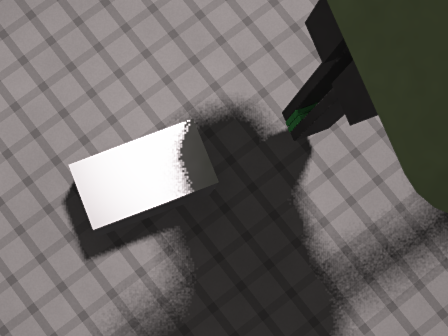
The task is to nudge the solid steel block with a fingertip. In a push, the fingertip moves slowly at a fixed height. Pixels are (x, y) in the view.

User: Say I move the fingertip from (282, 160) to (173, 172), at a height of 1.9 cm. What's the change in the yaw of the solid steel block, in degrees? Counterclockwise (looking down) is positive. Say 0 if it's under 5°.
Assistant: 0
